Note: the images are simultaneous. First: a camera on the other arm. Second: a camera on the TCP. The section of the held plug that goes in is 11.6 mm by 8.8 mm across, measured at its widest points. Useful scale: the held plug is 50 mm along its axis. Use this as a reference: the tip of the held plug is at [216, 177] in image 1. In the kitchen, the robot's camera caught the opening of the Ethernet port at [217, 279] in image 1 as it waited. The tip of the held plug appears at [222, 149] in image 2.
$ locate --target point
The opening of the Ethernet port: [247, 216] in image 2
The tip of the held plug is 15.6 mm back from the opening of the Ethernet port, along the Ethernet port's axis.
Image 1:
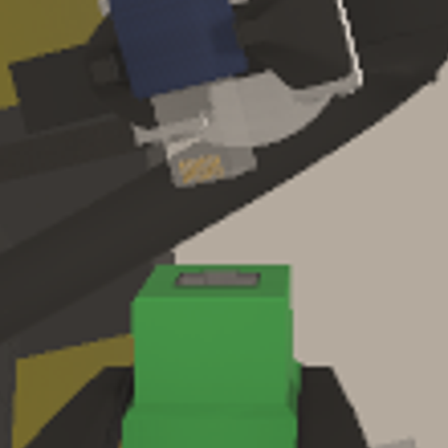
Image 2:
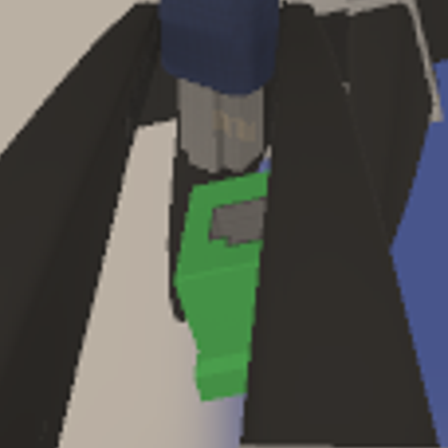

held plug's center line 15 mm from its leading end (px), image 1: [191, 85]
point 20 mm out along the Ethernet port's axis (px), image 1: [216, 151]
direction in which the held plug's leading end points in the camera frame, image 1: [0.25, 0.97, 0.05]
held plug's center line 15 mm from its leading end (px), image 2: [220, 67]
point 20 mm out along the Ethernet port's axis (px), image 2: [214, 114]
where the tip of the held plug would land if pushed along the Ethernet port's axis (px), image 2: [248, 229]
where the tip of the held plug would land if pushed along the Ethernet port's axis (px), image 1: [217, 274]

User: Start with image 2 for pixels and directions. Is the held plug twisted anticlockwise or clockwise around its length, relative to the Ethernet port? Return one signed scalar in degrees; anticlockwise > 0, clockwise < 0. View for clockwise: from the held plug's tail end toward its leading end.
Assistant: -28

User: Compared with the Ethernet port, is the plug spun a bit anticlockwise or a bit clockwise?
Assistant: clockwise

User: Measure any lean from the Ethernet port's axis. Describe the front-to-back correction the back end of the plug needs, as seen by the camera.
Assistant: Leaning away from the camera

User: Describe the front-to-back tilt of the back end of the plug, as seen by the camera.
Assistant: Leaning toward the camera

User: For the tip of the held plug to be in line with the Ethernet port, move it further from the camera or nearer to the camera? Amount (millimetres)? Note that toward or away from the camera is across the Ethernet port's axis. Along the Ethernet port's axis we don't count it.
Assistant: 3 mm further

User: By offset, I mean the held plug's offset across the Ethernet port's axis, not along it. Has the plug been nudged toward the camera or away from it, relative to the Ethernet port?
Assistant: Toward it
